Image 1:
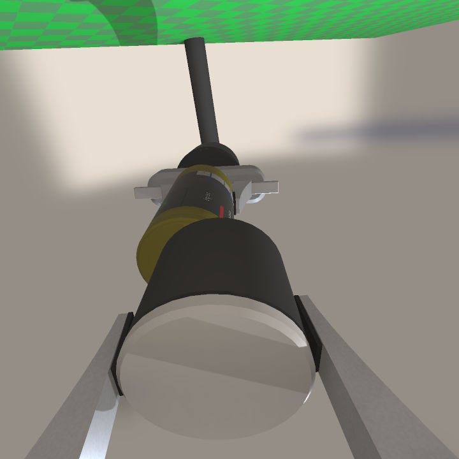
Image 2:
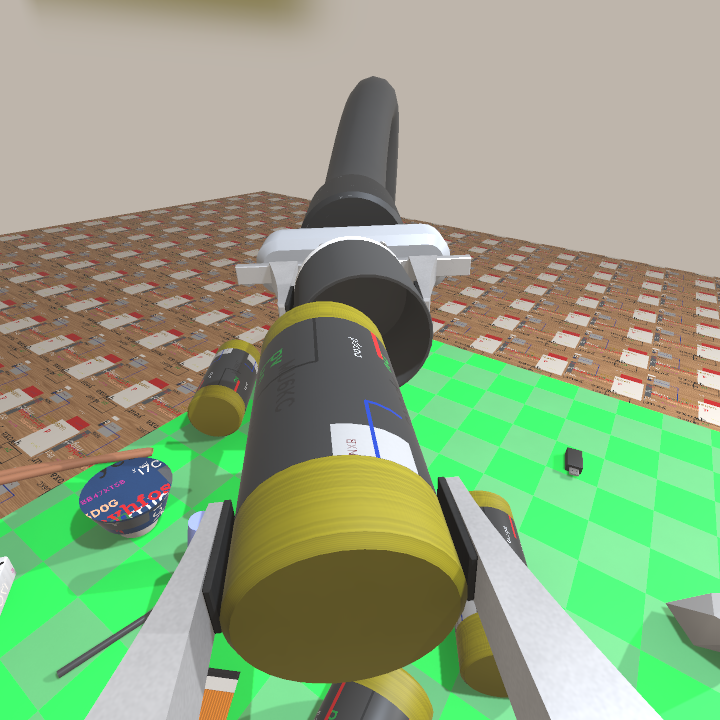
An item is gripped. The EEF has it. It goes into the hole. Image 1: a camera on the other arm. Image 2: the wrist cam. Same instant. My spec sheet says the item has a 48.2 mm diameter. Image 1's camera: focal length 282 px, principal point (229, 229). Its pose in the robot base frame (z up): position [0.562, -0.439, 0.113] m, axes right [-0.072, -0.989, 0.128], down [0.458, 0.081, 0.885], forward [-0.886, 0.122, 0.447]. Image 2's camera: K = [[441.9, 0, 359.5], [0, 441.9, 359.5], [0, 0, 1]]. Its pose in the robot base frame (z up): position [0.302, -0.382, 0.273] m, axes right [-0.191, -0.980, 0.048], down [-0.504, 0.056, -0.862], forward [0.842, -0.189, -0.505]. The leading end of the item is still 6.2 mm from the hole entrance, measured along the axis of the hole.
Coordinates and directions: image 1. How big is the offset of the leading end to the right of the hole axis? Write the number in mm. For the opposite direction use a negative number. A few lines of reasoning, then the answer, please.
Leading end at (185, 265), hole at (220, 274)
Gap along the axis ≈ 6.2 mm
Pushed straight in, it lands at (183, 272)
Its miss has a component of 36.9 px left
Scale that way ≈ 2.17 px/mm
Offset = 36.9 / 2.17 = 17.0 mm
Answer: -17.0
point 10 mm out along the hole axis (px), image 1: (221, 262)
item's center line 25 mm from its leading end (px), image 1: (191, 240)
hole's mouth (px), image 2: (364, 341)
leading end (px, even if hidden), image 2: (323, 356)
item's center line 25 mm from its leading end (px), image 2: (326, 392)
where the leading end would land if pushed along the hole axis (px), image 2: (322, 348)
